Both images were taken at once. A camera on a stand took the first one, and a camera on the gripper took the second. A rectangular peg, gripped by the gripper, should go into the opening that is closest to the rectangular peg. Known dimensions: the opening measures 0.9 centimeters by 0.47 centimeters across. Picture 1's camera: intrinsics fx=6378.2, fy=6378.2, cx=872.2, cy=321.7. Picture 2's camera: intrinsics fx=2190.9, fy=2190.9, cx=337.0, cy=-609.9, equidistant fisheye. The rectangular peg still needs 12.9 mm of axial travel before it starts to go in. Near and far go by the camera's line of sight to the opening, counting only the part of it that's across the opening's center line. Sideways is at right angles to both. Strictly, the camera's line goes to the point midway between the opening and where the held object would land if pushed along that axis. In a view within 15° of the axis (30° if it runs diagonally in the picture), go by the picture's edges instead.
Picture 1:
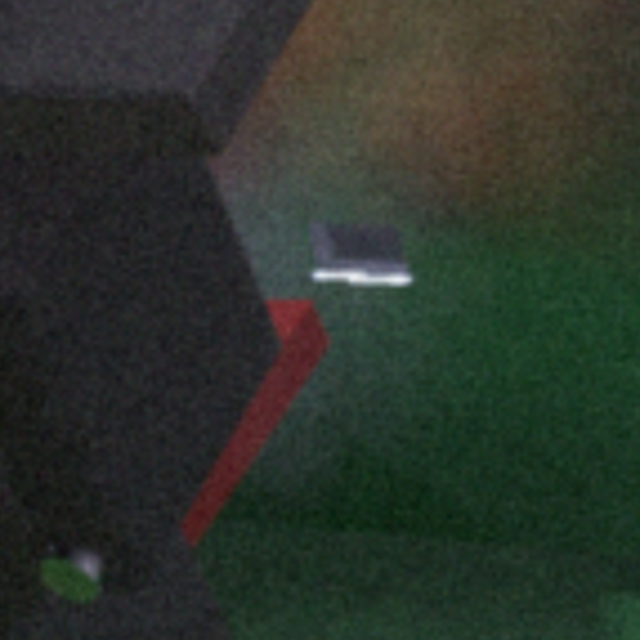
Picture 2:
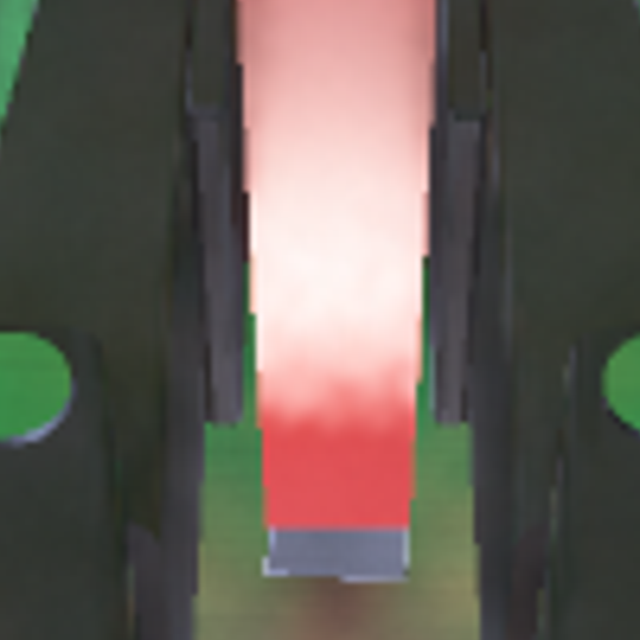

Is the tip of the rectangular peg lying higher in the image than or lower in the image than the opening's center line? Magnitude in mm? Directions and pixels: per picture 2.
0.0 mm

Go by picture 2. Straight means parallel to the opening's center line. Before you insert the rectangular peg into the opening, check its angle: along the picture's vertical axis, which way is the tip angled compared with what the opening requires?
Down

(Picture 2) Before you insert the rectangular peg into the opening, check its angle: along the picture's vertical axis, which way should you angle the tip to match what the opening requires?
Up
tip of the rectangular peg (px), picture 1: [276, 320]
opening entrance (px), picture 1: [356, 251]
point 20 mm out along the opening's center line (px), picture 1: [230, 360]
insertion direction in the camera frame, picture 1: [0.44, -0.44, 0.78]
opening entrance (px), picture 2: [337, 541]
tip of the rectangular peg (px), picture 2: [337, 496]
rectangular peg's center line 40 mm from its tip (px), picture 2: [337, 105]
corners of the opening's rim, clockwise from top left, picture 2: [271, 507], [405, 510], [404, 575], [269, 573]
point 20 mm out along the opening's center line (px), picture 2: [337, 467]
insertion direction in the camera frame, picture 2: [0.00, 0.69, 0.73]
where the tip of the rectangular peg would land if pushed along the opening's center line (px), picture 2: [337, 542]
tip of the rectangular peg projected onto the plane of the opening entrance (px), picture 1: [355, 251]
